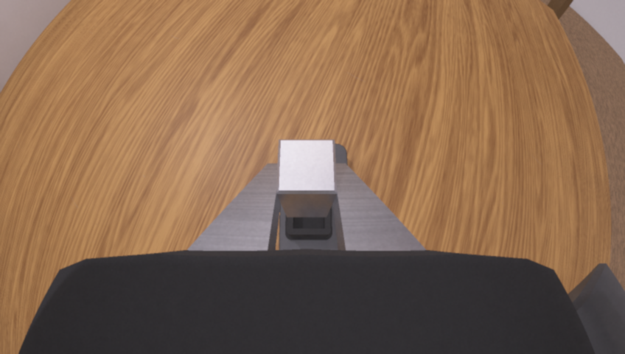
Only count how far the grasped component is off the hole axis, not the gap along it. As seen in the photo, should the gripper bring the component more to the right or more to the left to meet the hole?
It should bring it more to the right.
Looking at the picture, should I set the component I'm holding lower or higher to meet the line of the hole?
higher
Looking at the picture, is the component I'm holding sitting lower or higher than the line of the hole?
lower
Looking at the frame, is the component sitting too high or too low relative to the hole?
Too low
